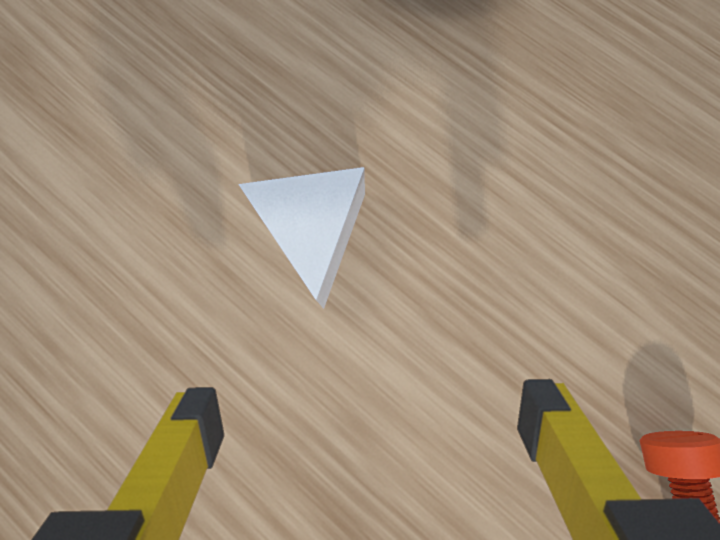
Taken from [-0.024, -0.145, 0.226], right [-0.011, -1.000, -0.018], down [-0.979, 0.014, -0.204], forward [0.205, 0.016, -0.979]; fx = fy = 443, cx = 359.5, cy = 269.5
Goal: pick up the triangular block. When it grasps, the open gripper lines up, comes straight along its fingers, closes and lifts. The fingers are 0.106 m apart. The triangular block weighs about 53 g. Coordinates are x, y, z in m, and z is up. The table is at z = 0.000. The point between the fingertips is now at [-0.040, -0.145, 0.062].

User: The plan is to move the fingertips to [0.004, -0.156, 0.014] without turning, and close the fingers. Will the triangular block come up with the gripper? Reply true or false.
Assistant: false

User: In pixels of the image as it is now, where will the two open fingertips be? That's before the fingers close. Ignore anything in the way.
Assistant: [279, 304] and [499, 298]
